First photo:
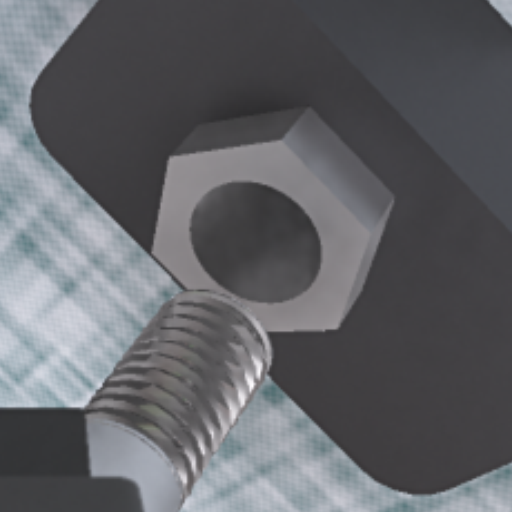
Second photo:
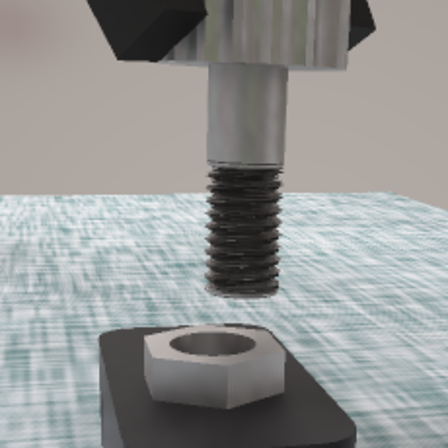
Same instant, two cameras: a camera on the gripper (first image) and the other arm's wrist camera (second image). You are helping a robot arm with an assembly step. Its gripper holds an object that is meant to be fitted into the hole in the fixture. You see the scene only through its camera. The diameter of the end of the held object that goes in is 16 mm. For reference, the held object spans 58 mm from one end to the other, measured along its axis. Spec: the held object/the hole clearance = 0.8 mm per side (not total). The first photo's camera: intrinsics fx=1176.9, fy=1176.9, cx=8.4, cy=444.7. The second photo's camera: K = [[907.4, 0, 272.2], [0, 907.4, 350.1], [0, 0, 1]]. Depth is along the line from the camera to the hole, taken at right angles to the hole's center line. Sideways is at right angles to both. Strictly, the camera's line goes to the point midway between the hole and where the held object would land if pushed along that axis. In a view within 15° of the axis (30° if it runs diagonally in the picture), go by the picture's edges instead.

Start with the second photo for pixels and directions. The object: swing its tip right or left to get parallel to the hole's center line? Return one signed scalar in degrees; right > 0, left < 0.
1
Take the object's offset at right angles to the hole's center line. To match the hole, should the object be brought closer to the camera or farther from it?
Closer
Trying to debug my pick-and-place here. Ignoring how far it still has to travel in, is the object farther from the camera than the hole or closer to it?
Farther
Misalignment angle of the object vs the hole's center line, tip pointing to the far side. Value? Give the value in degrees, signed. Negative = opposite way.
-1
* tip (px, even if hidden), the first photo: (215, 338)
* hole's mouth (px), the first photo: (254, 244)
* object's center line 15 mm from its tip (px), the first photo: (163, 412)
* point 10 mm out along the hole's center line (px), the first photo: (221, 287)
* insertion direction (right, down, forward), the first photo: [0.52, -0.62, 0.59]
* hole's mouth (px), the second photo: (213, 343)
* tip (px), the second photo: (241, 291)
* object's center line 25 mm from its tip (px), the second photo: (245, 168)
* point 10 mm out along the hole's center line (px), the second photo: (213, 295)
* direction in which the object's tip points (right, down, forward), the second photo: [-0.04, 0.96, 0.27]
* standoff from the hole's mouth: 9 mm
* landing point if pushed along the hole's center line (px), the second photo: (241, 335)
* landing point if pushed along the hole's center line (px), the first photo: (245, 297)
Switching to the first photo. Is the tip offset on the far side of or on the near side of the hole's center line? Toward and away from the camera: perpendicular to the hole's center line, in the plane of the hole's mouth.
far side
